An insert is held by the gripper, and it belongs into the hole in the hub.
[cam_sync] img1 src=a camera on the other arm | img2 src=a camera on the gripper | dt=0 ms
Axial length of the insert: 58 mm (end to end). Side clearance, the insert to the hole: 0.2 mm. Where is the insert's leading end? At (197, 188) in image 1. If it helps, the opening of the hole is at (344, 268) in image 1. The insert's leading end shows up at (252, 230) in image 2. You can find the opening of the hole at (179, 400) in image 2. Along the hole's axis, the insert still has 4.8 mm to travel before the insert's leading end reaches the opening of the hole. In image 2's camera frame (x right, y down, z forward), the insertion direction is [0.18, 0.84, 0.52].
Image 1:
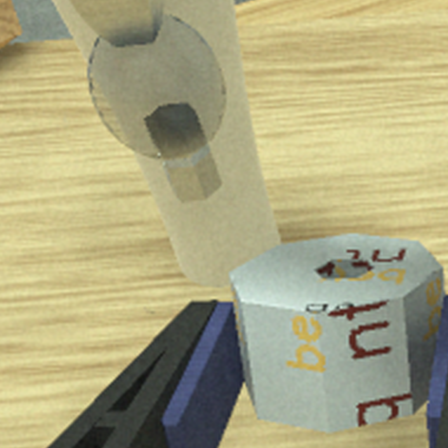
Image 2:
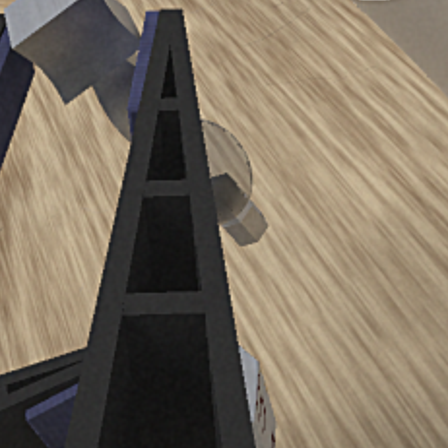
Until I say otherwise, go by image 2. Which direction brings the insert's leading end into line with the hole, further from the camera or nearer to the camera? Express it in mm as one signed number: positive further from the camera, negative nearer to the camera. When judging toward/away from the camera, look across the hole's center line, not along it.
-25.3
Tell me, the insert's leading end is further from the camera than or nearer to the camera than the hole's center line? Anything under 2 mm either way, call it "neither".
further
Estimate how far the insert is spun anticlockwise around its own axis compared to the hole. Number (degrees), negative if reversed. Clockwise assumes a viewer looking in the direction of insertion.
1
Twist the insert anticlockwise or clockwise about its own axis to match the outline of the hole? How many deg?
clockwise, 1°
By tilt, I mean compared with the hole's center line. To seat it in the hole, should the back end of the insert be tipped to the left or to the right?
right
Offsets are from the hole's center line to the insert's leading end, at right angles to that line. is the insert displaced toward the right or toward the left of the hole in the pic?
toward the right
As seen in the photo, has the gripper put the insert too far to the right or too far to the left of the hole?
It has put it too far to the right.
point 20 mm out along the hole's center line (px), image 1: (328, 113)
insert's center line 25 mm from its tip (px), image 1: (137, 32)
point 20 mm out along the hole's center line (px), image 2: (147, 314)
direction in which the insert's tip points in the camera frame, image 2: [0.51, 0.71, 0.49]
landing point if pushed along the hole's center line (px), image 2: (257, 249)
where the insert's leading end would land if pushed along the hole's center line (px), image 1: (202, 219)
